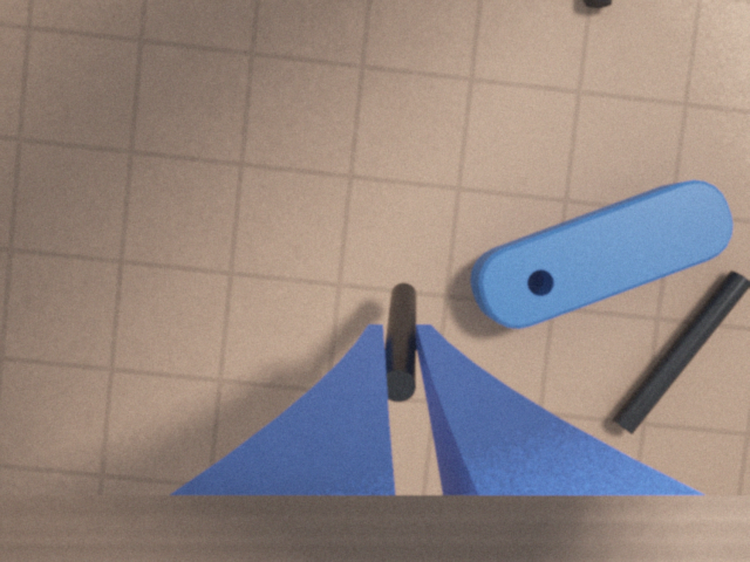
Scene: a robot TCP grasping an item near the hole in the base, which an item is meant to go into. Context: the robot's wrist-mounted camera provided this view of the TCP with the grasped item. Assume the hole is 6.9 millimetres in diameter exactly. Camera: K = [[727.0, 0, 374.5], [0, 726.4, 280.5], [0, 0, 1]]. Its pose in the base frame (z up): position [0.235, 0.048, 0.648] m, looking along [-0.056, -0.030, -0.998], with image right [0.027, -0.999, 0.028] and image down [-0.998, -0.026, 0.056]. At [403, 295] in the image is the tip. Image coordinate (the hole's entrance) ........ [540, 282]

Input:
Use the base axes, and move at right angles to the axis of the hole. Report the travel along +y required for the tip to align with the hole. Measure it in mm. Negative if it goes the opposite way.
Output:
-35.2
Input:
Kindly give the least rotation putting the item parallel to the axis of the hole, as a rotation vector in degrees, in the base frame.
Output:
[5, 15, 0]
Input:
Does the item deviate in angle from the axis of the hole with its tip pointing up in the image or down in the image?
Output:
up
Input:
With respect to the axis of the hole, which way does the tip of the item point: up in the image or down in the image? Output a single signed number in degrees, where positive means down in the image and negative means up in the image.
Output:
-15
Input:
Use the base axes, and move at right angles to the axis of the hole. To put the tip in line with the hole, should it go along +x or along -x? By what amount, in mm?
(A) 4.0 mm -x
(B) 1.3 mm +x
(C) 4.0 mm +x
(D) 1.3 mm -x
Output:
C
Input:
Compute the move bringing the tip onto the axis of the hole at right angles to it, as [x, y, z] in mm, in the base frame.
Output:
[4.0, -35.2, 0.0]
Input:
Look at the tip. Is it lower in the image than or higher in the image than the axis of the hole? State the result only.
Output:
lower
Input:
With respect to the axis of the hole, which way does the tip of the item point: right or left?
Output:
right
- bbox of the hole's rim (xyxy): [527, 269, 553, 296]
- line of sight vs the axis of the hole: 15 deg
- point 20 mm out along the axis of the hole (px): [562, 288]
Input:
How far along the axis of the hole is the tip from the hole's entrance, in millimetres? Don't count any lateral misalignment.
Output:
Hard to tell from nearly end-on: probably 0 to 15 mm. A side view would help.
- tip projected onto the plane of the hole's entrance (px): [403, 294]
